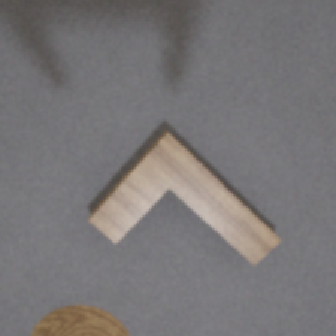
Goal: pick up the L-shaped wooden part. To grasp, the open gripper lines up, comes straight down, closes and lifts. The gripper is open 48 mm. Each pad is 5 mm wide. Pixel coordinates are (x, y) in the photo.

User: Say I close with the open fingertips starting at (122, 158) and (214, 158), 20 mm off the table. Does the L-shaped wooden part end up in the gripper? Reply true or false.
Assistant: false
